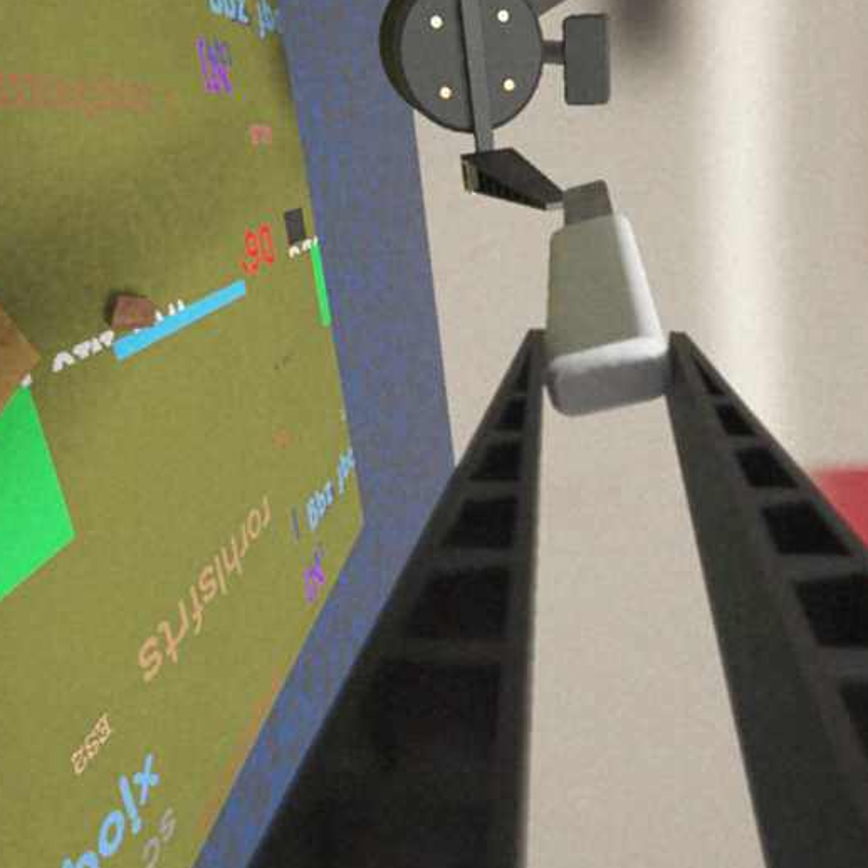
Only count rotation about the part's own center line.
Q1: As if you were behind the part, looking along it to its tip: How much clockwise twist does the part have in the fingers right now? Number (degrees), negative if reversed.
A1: -16
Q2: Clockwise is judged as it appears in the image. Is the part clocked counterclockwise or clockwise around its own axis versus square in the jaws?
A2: counterclockwise
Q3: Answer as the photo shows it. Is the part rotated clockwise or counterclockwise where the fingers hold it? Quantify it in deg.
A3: 16° counterclockwise
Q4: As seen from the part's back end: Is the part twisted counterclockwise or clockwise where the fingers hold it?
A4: counterclockwise
